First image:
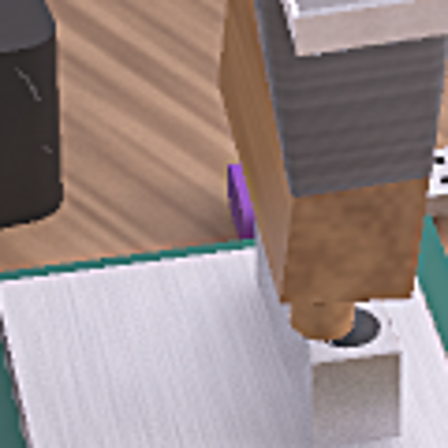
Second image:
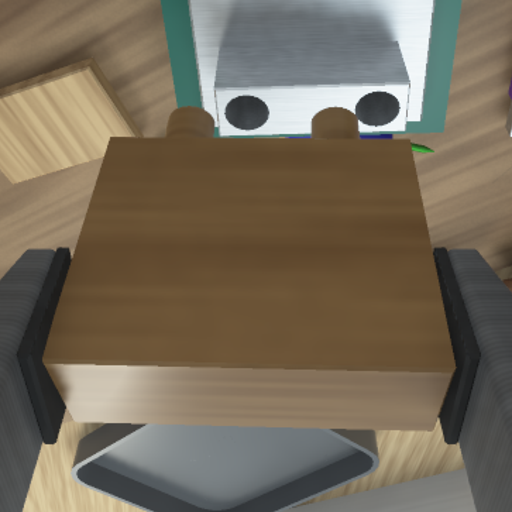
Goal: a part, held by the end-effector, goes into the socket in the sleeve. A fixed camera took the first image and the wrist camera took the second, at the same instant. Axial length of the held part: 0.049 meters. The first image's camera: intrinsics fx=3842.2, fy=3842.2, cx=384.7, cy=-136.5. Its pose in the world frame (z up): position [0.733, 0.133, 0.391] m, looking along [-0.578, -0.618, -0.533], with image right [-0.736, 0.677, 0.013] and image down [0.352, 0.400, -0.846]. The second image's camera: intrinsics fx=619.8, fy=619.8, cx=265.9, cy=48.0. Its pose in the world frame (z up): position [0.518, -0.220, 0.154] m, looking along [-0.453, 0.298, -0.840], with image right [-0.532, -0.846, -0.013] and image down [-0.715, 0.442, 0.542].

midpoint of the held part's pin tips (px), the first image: x=302, y=261
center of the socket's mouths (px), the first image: x=326, y=268
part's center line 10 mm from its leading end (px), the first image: x=309, y=203
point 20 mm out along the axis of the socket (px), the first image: x=327, y=153
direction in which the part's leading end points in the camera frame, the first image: [-0.11, 0.84, 0.53]
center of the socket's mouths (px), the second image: x=311, y=111
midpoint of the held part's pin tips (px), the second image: x=262, y=121
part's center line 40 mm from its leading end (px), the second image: x=252, y=329
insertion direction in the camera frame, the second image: [0.01, -0.54, 0.84]
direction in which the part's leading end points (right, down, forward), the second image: [0.03, -0.62, 0.78]
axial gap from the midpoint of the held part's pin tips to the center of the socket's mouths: 9.5 mm
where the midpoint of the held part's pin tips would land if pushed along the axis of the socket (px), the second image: x=263, y=90
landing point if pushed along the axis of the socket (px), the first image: x=302, y=315

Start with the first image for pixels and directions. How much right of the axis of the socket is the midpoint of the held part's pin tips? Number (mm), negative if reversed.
-3.4

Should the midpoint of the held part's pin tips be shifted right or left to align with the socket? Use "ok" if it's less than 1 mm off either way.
right

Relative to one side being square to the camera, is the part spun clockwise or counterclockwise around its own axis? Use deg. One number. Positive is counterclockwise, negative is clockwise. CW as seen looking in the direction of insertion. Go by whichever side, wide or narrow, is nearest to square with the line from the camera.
15

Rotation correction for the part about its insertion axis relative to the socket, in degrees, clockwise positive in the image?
-2

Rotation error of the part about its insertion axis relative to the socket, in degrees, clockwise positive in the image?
+2

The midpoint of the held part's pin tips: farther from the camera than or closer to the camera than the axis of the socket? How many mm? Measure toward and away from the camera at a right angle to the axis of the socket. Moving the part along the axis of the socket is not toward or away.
closer, 10.6 mm

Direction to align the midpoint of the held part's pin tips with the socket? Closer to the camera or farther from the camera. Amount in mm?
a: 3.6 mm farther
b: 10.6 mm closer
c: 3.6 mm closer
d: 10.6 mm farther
d

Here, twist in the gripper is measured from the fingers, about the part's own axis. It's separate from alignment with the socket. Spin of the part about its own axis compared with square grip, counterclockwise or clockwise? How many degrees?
counterclockwise, 1°

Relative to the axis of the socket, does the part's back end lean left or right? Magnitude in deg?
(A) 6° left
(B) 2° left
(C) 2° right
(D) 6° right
D

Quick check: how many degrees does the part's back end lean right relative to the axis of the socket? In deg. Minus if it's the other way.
6

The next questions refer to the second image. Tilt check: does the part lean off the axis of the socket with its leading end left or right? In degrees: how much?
right, 1°
